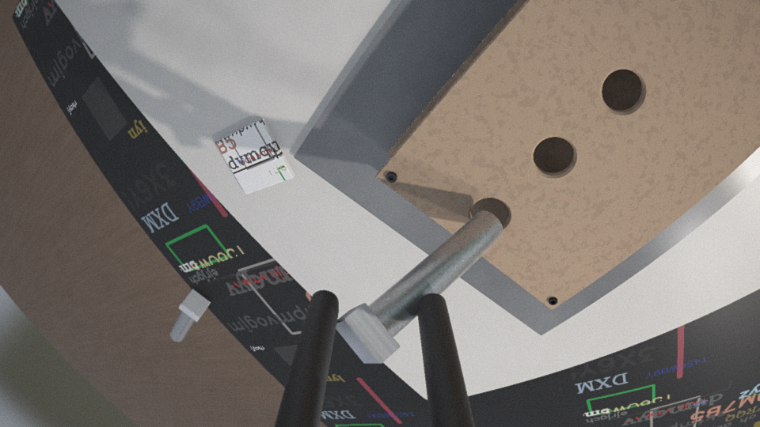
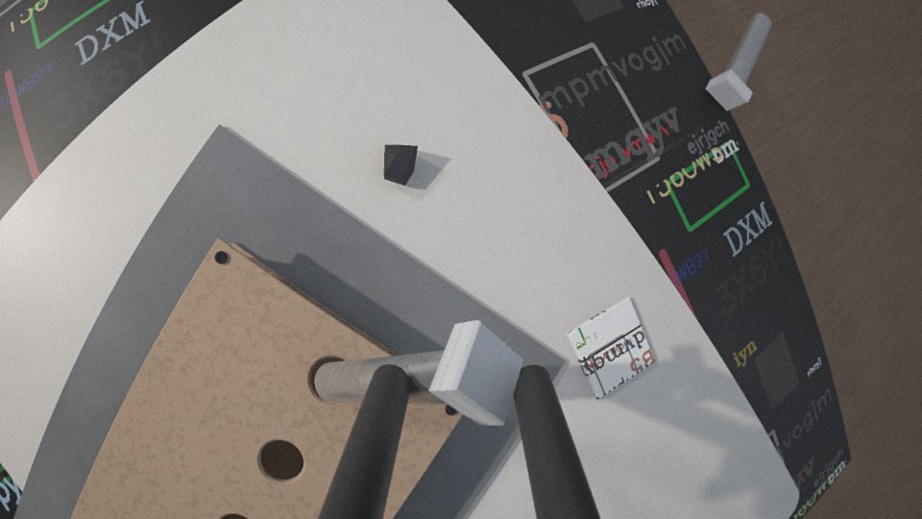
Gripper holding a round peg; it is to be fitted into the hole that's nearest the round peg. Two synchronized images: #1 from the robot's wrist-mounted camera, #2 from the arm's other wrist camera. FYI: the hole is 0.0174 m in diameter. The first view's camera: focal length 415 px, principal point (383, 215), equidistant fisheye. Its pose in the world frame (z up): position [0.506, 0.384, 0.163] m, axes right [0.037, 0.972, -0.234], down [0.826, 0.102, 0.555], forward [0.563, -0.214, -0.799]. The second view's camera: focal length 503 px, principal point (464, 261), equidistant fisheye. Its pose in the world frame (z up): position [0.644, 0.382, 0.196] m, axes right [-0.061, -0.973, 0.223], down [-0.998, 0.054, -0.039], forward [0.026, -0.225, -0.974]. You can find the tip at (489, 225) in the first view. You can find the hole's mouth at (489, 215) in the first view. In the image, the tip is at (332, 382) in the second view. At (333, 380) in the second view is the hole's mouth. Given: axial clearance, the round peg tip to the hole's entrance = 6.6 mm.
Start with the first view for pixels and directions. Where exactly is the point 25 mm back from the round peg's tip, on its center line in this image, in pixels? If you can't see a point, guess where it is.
(452, 258)
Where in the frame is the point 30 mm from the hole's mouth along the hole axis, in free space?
(487, 259)
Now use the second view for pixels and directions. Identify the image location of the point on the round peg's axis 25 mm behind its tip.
(371, 380)
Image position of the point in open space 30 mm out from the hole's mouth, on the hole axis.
(329, 398)
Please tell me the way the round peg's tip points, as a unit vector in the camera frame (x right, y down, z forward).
[-0.71, 0.21, 0.68]
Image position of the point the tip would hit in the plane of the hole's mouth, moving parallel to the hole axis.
(332, 378)
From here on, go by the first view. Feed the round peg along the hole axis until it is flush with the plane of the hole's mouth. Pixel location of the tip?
(489, 216)
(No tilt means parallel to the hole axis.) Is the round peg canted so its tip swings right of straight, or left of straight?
Right
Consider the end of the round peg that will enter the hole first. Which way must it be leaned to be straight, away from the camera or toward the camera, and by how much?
Away from the camera, 7.3°
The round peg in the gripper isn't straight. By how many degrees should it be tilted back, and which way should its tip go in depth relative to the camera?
7.3°, tip away from the camera
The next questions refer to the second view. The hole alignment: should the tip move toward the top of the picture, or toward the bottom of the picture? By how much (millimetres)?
0.5 mm down
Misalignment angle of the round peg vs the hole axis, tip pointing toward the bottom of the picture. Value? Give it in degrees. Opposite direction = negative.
10.4
